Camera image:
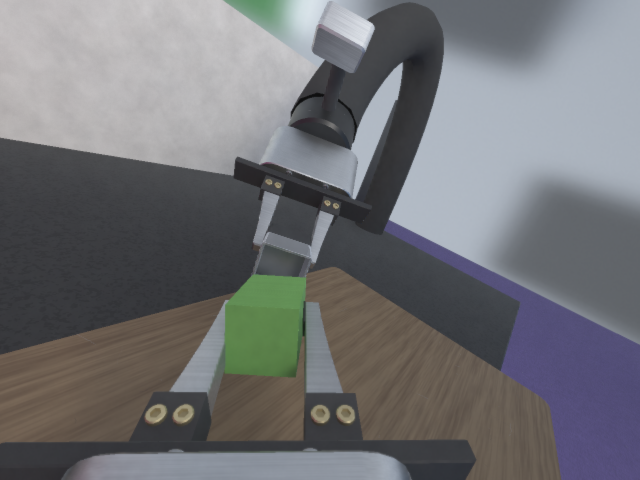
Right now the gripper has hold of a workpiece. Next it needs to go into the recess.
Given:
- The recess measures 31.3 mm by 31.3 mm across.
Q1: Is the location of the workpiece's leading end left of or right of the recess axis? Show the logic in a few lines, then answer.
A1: Tip at (278, 301), recess at (279, 273)
Gap along the axis ≈ 30.9 mm
Pushed straight in, it lands at (282, 279)
Its miss has a component of 4.0 px right
Scale that way ≈ 1.52 px/mm
Offset = 4.0 / 1.52 = 2.6 mm
Final answer: Right
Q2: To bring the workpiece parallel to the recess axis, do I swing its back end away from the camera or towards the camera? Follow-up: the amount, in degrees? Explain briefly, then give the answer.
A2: Tip at (278, 301)
30 mm back along its center line: (268, 324)
If it were straight, that would be at (273, 331)
The difference has a component of 6.4 px towards the camera
At about 1.91 px/mm, that's 6.4 / 1.91 = 3.4 mm
Its back end leans asin(3.4 / 30) = 7° that way, so its tip points away from the camera
Final answer: Away, 7°
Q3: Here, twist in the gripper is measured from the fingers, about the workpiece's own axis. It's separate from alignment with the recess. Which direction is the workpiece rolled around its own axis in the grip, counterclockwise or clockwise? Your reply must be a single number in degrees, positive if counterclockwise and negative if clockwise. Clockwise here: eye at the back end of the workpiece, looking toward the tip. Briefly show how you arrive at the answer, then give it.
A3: Across its tip, its midline runs from (252, 299) to (304, 303)
Square in the fingers, that would run from (252, 300) to (304, 303)
So it's rolled about 0°
Final answer: 0
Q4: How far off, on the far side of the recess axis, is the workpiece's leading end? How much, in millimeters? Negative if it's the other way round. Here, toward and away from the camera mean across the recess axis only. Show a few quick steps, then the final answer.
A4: Tip at (278, 301), recess at (279, 273)
Gap along the axis ≈ 30.9 mm
Pushed straight in, it lands at (282, 279)
Its miss has a component of 5.8 px away from the camera
Scale that way ≈ 1.4 px/mm
Offset = 5.8 / 1.4 = 4.1 mm
Final answer: 4.1
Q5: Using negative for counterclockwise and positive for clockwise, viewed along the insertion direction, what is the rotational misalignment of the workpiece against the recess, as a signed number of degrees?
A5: -17°
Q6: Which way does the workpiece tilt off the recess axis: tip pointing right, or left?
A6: Right
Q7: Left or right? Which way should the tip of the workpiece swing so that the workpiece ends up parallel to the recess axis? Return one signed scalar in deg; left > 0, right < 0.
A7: 5
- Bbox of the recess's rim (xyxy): [249, 244, 309, 300]
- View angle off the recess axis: 22°
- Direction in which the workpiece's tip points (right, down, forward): [0.01, -0.14, 0.99]
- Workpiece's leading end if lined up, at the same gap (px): (275, 294)
